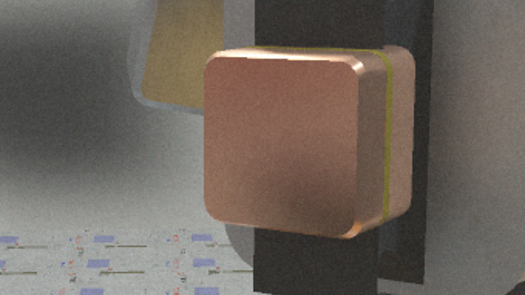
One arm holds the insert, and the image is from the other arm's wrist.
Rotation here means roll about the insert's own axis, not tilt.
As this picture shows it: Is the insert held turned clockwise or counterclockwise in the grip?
counterclockwise
